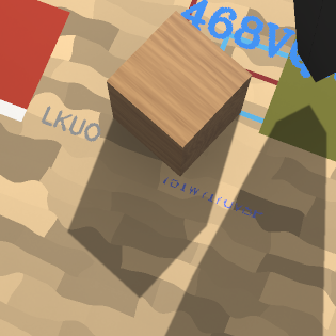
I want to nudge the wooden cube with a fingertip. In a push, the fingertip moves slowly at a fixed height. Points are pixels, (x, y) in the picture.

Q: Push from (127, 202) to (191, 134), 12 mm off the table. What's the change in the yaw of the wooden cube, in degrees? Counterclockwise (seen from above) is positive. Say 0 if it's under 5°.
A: 23
